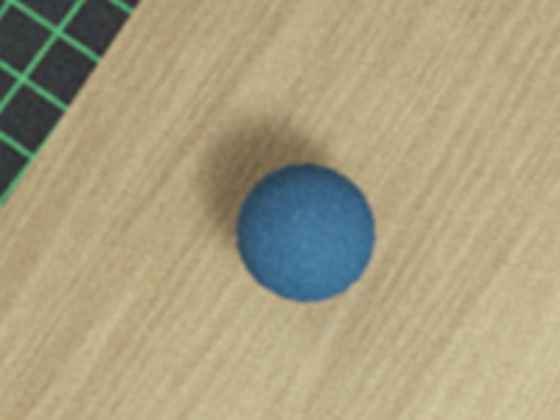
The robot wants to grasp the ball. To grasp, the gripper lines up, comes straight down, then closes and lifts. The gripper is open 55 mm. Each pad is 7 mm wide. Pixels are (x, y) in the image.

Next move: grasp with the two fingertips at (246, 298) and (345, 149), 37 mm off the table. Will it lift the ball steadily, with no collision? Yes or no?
No
